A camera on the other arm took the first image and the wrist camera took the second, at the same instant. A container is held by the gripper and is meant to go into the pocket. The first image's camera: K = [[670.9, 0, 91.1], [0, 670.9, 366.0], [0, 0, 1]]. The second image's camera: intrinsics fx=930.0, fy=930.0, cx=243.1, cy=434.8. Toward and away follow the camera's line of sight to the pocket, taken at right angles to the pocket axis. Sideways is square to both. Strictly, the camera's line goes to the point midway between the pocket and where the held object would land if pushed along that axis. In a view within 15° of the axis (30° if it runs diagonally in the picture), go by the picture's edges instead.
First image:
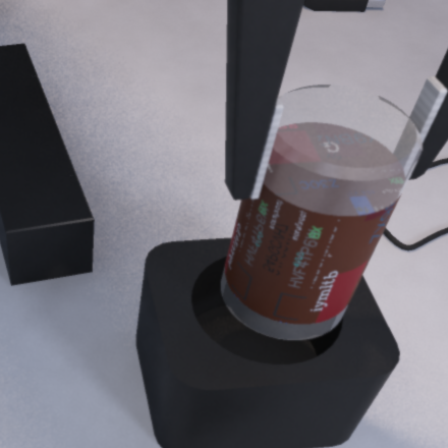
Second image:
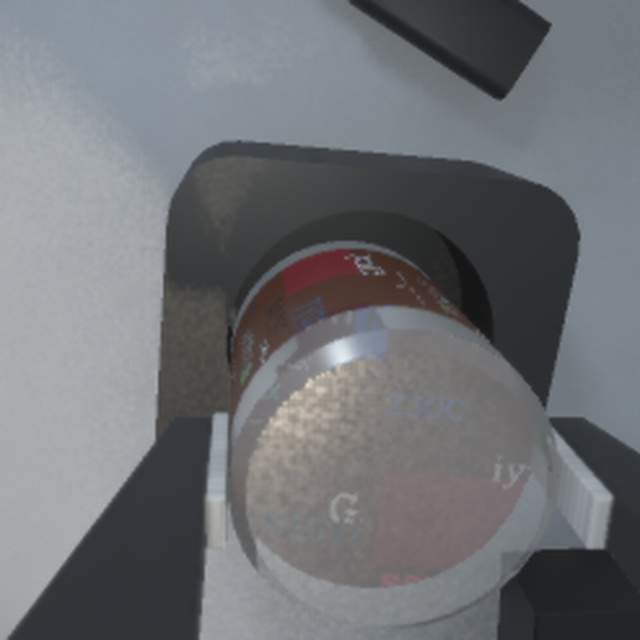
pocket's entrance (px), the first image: (266, 304)
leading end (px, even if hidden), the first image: (281, 296)
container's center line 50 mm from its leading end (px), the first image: (328, 164)
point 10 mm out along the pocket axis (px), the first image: (274, 282)
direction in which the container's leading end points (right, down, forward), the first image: [-0.02, 0.60, 0.80]
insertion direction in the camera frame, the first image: [-0.03, 0.60, 0.80]
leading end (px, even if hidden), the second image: (340, 349)
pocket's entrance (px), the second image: (360, 346)
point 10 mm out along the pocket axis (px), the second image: (367, 361)
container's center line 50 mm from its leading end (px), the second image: (381, 457)
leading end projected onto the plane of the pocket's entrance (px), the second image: (338, 344)
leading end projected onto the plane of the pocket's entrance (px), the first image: (278, 303)

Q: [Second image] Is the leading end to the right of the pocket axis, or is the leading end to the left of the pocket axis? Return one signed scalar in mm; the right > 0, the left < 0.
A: -3.5

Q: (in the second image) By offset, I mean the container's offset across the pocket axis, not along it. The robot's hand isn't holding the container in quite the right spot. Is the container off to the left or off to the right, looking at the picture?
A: It's off to the left.

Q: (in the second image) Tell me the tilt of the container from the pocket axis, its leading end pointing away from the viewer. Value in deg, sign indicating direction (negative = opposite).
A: 0

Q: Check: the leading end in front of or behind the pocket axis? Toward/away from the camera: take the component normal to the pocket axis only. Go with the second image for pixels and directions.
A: in front

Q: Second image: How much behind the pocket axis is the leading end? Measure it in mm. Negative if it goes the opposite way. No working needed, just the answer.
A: -1.9
